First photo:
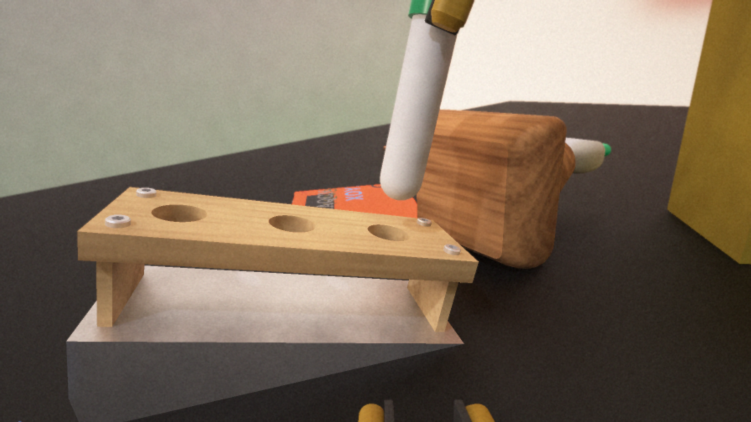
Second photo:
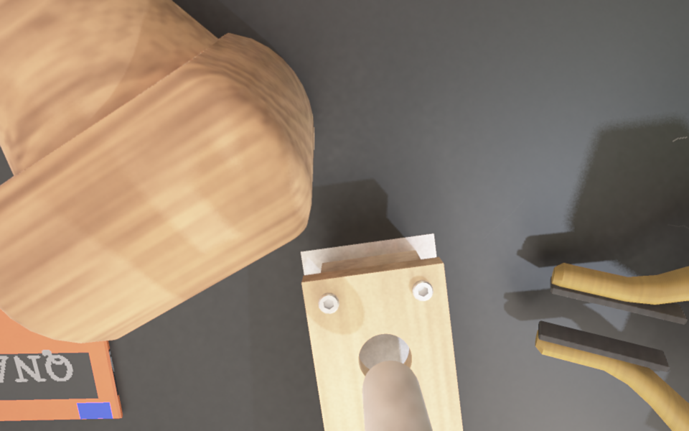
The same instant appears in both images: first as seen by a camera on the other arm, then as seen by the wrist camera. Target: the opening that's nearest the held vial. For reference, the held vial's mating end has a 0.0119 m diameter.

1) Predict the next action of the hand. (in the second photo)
It's lined up and straight, so push it straight in.
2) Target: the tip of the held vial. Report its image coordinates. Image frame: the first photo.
(396, 199)
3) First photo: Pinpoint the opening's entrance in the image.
(388, 232)
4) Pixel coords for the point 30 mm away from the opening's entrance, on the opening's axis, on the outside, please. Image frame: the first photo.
(411, 129)
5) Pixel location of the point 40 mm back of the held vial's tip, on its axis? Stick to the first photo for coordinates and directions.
(429, 50)
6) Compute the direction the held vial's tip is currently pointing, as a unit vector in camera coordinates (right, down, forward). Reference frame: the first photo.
[-0.19, 0.94, 0.29]
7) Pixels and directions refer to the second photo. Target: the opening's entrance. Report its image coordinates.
(385, 359)
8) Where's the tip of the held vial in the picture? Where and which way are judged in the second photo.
(388, 377)
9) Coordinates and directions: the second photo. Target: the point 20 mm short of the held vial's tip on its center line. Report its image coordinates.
(397, 426)
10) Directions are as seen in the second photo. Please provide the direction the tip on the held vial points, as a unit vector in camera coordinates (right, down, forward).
[0.00, -0.16, 0.99]
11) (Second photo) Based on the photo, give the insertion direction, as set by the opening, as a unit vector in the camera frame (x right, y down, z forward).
[0.00, -0.16, 0.99]
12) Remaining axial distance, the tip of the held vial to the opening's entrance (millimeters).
10.3 mm
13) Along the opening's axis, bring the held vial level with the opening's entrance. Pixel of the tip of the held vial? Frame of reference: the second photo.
(385, 358)
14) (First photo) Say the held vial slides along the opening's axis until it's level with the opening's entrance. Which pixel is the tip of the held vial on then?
(389, 232)
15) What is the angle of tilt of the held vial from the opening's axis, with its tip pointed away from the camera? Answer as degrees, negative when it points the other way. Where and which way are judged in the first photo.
0
